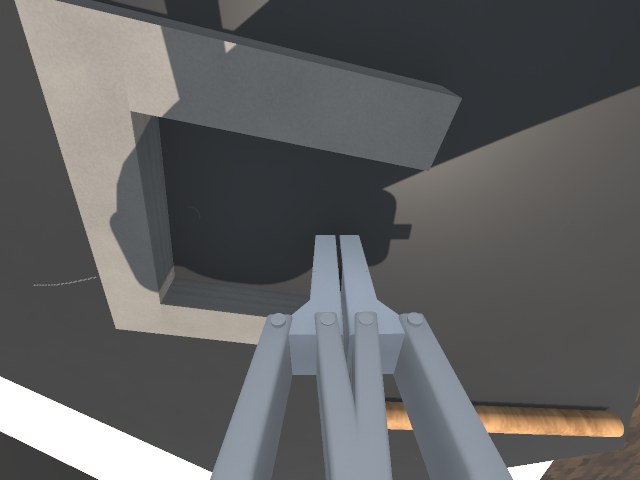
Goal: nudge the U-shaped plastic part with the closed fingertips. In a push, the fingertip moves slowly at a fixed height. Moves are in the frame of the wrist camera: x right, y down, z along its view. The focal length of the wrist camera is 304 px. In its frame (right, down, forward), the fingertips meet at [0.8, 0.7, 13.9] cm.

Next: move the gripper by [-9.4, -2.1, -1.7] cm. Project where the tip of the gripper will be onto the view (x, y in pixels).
[103, 204]

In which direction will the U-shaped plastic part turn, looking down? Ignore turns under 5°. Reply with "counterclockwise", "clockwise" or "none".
none

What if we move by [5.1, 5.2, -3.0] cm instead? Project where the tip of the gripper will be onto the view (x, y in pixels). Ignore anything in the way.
[482, 405]

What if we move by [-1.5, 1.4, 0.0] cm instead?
[303, 285]
